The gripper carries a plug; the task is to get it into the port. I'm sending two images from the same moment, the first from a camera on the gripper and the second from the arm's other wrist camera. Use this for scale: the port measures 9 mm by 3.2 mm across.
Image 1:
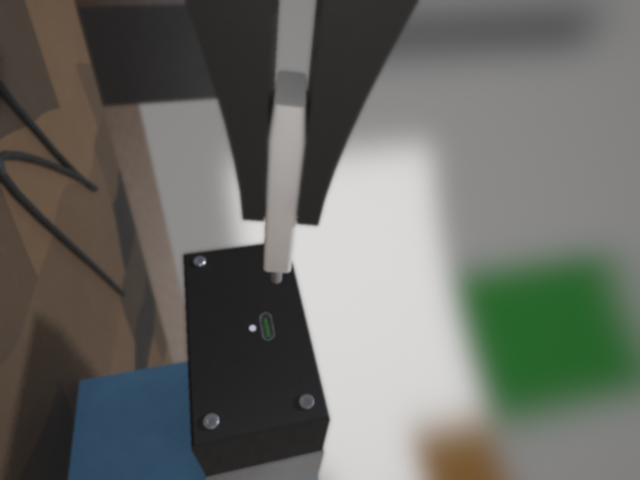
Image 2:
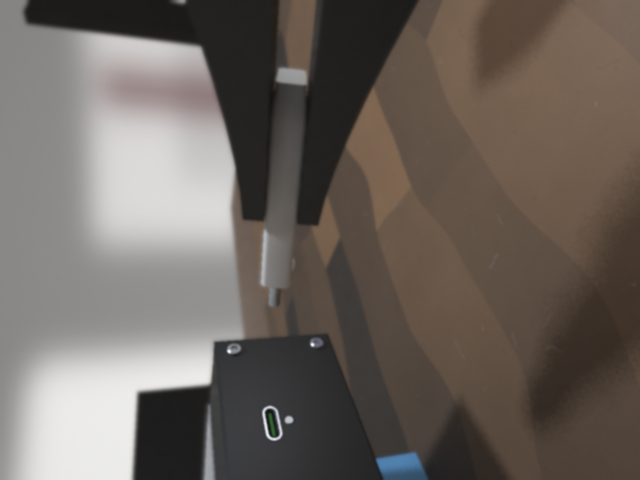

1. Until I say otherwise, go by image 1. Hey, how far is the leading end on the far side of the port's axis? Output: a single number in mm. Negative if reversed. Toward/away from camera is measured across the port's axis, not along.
-6
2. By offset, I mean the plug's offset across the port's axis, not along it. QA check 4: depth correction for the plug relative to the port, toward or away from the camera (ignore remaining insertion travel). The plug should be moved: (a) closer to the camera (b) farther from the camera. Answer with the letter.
b
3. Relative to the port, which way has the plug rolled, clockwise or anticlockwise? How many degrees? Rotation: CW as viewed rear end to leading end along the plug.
Clockwise, 13°
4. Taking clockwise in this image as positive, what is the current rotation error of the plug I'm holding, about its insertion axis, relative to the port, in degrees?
+13°
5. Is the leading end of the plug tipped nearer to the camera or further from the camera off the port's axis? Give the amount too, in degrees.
Nearer, 1°
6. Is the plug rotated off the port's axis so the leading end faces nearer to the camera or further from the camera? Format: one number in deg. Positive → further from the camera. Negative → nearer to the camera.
-1
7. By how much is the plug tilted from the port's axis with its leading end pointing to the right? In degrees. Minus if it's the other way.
-3
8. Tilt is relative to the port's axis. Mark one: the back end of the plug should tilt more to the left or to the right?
left
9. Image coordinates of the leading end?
(277, 269)
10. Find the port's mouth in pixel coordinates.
(266, 326)
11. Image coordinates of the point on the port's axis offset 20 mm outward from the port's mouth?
(265, 289)
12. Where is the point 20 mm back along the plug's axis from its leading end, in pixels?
(281, 209)
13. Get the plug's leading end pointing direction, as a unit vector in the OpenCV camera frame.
[-0.12, 0.65, 0.75]
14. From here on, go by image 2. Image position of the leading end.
(275, 295)
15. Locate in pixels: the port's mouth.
(272, 422)
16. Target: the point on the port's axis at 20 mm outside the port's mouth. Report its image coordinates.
(281, 368)
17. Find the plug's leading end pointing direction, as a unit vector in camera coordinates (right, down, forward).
[-0.11, 0.84, 0.54]
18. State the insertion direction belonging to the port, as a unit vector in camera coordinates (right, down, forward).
[-0.17, 0.84, 0.52]
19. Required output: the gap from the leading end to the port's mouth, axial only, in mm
37 mm
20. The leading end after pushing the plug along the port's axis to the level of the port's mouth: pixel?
(259, 403)
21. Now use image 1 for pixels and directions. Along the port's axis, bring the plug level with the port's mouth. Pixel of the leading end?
(278, 342)
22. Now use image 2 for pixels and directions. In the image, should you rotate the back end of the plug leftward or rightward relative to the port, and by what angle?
Rightward, 3°
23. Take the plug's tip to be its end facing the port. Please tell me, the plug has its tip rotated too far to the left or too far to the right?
Too far to the right.
